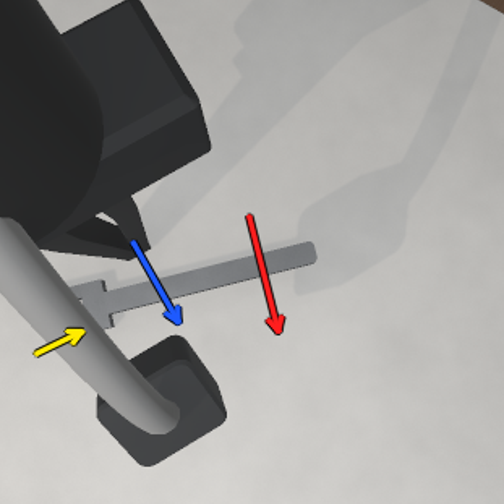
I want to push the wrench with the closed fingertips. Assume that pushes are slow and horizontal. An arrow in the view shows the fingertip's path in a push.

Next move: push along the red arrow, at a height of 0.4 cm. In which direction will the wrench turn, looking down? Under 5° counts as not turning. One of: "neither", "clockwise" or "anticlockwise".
clockwise
